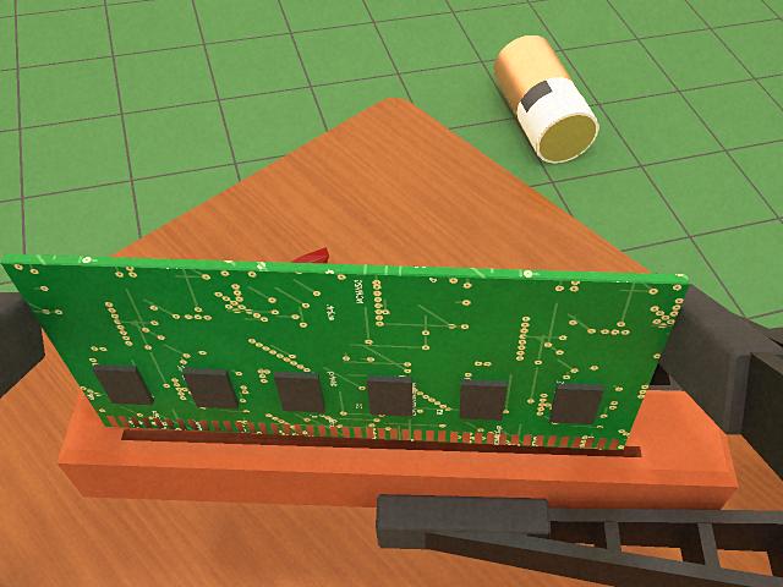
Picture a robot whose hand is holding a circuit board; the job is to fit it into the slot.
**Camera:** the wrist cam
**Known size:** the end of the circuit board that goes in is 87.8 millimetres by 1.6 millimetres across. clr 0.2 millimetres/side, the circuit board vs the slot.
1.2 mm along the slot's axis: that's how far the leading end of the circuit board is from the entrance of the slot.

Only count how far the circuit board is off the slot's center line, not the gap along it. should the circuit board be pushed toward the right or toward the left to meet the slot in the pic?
toward the right

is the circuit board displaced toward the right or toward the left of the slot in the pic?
toward the left

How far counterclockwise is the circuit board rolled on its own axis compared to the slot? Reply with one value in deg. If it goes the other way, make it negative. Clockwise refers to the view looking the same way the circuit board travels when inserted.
-2

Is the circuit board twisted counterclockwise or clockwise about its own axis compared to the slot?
Clockwise

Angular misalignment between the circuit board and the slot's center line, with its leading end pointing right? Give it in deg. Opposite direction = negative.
1

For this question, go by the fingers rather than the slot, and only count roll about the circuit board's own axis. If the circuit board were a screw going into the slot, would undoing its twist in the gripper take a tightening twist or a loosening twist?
It would take a loosening twist of 6 degrees.

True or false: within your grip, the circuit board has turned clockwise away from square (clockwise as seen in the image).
True

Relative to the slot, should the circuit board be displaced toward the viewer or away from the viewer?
Toward the viewer

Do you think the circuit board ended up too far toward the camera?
No

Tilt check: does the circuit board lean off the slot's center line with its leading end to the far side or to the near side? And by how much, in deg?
Near side, 1°

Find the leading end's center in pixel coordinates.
[358, 434]

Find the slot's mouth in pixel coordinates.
[378, 443]

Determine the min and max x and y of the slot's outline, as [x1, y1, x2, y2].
[130, 429, 631, 457]

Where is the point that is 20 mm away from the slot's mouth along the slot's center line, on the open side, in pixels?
[375, 382]

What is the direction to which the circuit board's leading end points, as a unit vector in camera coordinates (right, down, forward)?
[0.04, 0.62, 0.78]

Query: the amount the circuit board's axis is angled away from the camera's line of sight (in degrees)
29°

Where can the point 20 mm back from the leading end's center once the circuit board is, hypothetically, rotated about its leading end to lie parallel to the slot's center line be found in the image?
[352, 372]

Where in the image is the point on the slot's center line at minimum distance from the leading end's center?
[378, 439]
